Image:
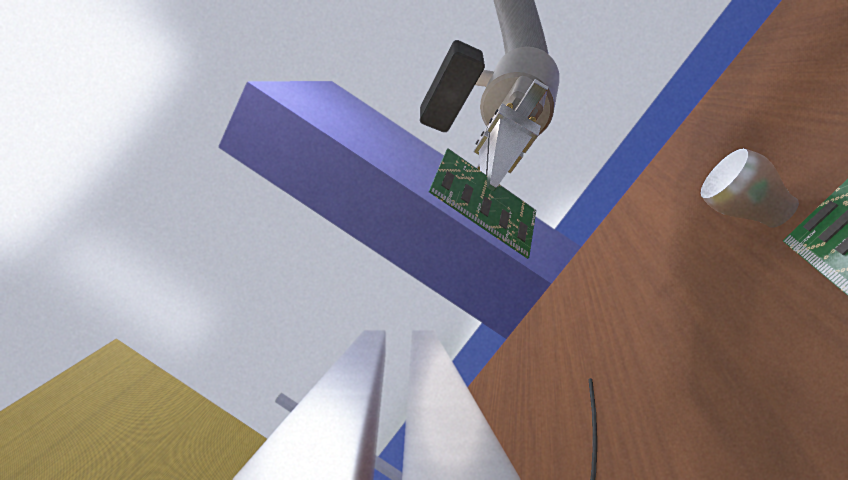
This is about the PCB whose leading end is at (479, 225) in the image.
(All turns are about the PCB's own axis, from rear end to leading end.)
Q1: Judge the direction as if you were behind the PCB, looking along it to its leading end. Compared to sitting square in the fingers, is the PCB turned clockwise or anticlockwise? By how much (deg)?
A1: 7° anticlockwise

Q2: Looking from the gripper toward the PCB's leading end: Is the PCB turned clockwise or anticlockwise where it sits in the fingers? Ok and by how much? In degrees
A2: 7° anticlockwise
